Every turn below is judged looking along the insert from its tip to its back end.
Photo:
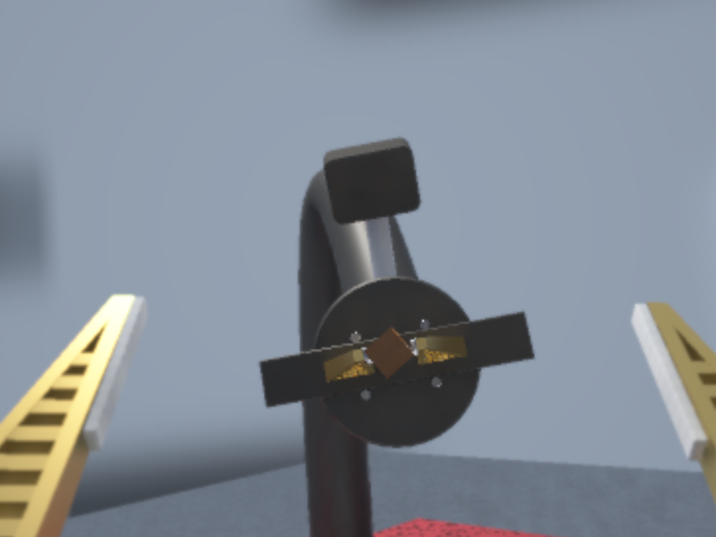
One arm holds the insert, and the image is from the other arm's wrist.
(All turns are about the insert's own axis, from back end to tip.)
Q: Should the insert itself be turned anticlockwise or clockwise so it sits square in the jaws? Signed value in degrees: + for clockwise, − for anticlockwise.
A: 30
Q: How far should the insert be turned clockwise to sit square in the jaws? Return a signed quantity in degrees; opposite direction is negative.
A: 30
